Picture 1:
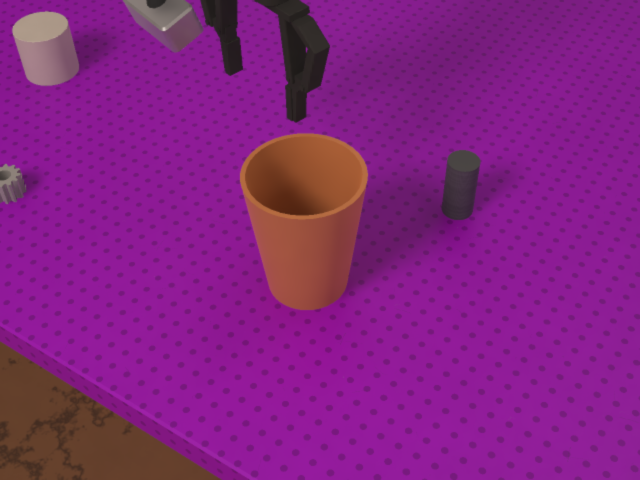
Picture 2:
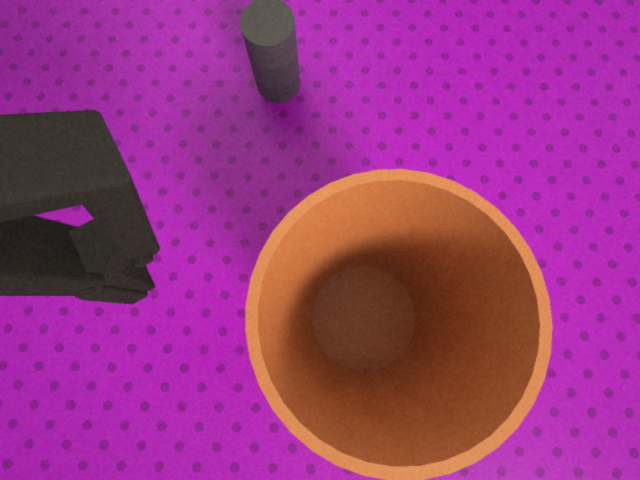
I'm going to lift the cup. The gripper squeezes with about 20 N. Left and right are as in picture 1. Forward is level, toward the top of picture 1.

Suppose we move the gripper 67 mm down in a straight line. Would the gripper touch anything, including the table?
No
